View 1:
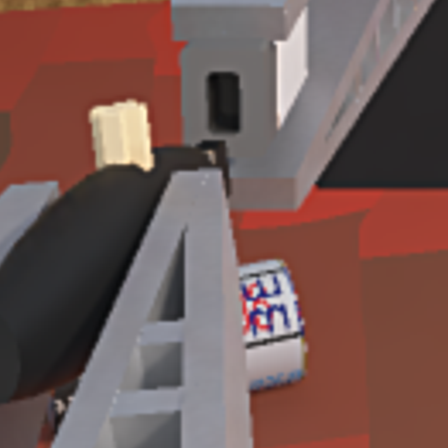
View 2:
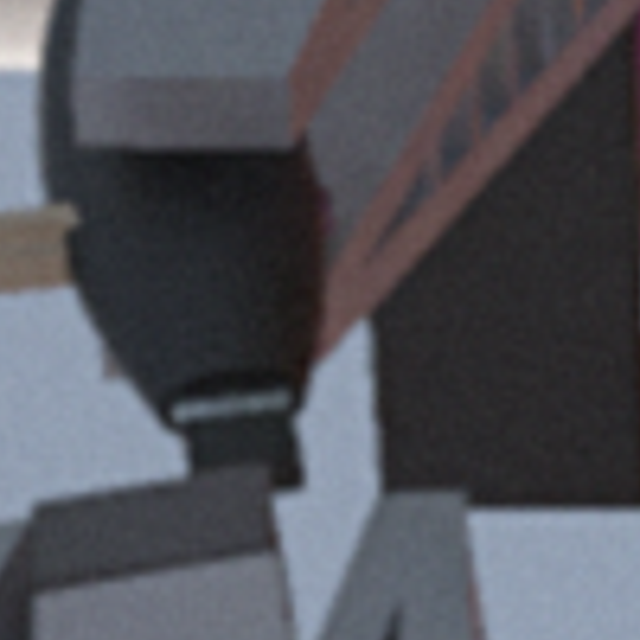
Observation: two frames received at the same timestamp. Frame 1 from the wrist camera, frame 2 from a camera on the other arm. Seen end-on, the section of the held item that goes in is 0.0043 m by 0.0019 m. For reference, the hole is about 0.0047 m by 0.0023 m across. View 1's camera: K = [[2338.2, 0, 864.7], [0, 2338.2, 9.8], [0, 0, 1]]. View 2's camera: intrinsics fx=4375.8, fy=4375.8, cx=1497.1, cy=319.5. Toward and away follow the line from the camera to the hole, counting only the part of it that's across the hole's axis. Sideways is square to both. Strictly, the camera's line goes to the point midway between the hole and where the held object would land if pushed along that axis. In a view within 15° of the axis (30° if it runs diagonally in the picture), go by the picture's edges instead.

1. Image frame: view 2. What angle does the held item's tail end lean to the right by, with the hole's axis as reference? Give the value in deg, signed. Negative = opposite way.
-3
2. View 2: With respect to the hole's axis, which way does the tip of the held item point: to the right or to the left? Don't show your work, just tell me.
right
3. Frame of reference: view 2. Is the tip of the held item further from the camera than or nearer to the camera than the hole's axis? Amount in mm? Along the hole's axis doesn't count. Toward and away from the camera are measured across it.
further, 0.1 mm
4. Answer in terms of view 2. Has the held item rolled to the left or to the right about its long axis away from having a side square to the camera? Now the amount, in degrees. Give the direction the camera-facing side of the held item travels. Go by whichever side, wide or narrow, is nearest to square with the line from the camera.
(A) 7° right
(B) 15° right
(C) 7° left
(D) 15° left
A
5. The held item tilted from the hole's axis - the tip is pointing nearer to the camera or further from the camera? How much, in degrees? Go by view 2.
further, 7°
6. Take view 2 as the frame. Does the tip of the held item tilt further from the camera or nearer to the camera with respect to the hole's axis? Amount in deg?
further, 7°
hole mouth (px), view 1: (223, 103)
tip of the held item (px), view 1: (216, 167)
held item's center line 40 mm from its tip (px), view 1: (9, 340)
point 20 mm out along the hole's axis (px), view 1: (173, 182)
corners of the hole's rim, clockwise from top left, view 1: (207, 73), (237, 74), (239, 132), (209, 132)
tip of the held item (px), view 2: (249, 479)
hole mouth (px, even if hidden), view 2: (161, 554)
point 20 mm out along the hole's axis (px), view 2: (139, 324)
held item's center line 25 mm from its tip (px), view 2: (175, 156)
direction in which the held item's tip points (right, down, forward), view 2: [0.35, 0.53, -0.78]
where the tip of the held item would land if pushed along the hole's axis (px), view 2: (257, 544)
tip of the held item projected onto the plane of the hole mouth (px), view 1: (228, 146)
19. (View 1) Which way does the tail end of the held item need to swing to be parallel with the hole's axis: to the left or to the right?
right
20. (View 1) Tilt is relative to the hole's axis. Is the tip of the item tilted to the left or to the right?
The tip is tilted to the right.
